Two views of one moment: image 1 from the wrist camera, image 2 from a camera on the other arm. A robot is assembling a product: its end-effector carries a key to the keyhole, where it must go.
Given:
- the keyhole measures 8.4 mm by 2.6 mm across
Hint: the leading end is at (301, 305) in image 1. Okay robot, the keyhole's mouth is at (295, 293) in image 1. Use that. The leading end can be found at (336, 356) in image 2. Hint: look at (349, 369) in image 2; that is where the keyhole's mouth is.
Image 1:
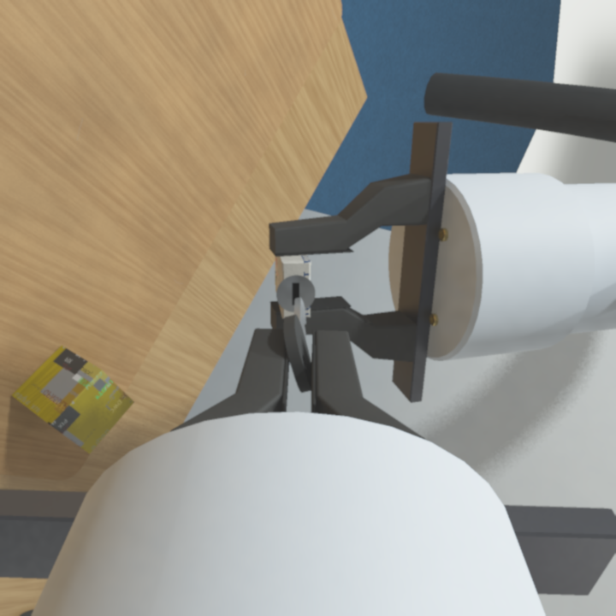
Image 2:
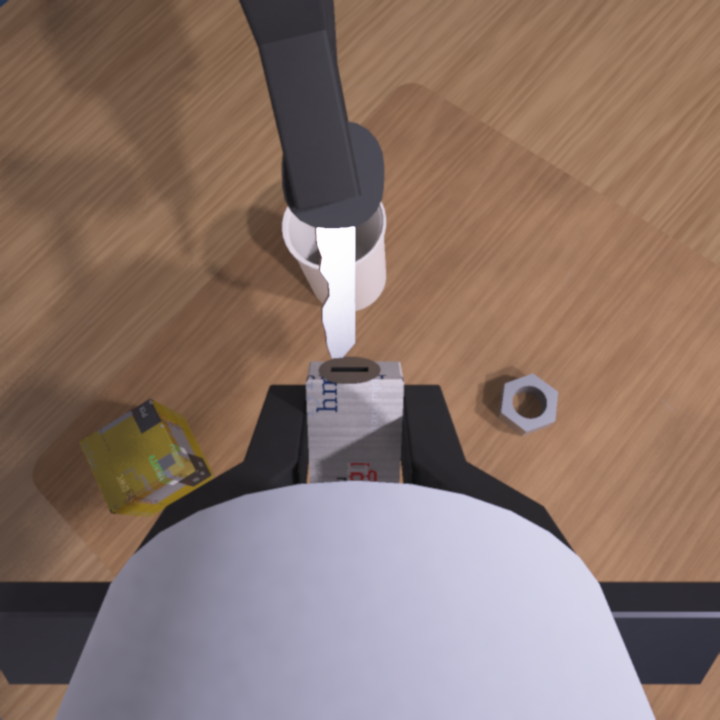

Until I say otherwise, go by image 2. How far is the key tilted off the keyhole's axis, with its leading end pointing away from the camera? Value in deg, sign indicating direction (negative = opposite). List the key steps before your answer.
Leading end at (336, 356)
30 mm back along its center line: (334, 214)
If it were straight, that would be at (334, 217)
The difference has a component of 4.3 px away from the camera
At about 1.01 px/mm, that's 4.3 / 1.01 = 4.3 mm
Its tail end leans asin(4.3 / 30) = 8° that way, so its leading end points toward the camera
=> -8
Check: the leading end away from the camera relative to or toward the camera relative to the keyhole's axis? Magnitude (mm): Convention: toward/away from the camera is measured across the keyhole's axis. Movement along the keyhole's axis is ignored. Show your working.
Image 2: leading end at (336, 356), keyhole at (349, 369)
Image 1: leading end at (301, 305), keyhole at (295, 293)
Let g be the gap along the axis, d the offset away from image 2's camera, and s the offset to the right in image 2
s ≈ -2.9 mm
In image 2 it looks 2.9 mm out along the axis: 0.9 g + 0.44 d + 0.01 s = 2.9
In image 1 it looks 0.4 mm across the axis (right is positive): -0.95 d + 0.3 s = 0.4
Solving: g = 3.9 mm, d = -1.3 mm
=> Toward, 1.3 mm
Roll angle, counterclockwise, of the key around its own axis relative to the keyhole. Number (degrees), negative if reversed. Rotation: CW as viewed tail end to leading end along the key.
16
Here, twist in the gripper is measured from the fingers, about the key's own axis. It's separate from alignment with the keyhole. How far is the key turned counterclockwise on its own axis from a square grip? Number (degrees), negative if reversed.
17
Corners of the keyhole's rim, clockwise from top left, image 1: (292, 282), (299, 282), (299, 304), (292, 305)
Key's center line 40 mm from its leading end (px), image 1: (298, 357)
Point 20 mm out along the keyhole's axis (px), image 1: (303, 314)
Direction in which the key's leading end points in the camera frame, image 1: [0.01, -0.36, 0.93]
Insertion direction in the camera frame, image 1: [-0.13, -0.36, 0.93]
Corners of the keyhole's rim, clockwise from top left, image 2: (331, 367), (368, 367), (368, 372), (330, 372)
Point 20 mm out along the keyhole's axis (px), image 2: (349, 283)
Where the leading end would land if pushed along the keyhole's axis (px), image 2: (336, 372)
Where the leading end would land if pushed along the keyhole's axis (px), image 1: (299, 301)
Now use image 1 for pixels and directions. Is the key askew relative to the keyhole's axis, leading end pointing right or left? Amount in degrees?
Right, 8°
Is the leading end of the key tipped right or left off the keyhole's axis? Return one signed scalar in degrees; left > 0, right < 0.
-8
